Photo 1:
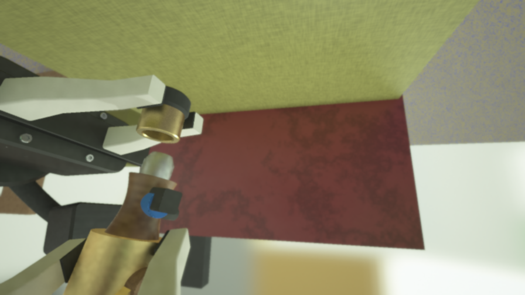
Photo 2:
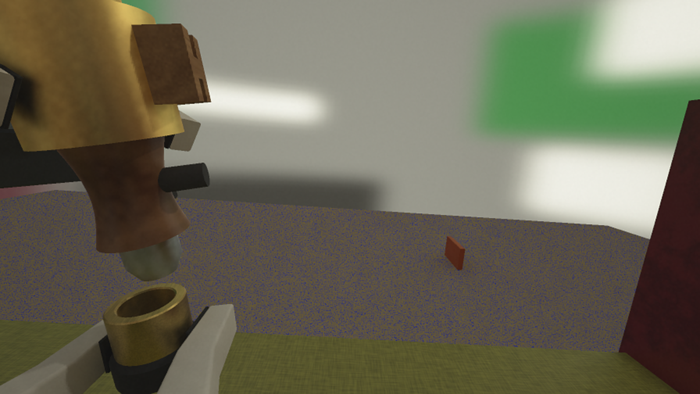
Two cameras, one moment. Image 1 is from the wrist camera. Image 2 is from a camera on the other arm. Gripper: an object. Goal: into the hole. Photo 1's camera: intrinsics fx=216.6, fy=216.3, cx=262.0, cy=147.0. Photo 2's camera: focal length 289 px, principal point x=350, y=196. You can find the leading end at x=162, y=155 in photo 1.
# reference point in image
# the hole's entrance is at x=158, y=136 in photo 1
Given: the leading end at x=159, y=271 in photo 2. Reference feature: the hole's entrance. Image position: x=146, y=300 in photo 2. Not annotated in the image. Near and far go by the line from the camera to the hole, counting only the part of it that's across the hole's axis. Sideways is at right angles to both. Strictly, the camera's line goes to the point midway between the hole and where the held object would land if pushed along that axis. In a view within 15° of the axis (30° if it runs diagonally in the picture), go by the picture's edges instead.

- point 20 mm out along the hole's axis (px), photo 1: x=147, y=174
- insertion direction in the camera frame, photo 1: [0.10, -0.94, 0.33]
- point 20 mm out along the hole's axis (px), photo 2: x=131, y=239
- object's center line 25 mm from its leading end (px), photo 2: x=132, y=192
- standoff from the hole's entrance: 8.7 mm
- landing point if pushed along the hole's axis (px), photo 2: x=165, y=297
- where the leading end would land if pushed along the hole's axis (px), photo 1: x=166, y=139
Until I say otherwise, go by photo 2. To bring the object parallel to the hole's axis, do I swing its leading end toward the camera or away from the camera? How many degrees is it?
toward, 2°
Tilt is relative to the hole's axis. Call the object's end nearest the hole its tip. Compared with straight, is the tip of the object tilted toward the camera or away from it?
The tip is tilted 2° away from the camera.
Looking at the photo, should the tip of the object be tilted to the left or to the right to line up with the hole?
To the left.
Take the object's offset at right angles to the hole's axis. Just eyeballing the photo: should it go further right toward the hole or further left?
It should go further left.
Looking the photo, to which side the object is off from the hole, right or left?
Right
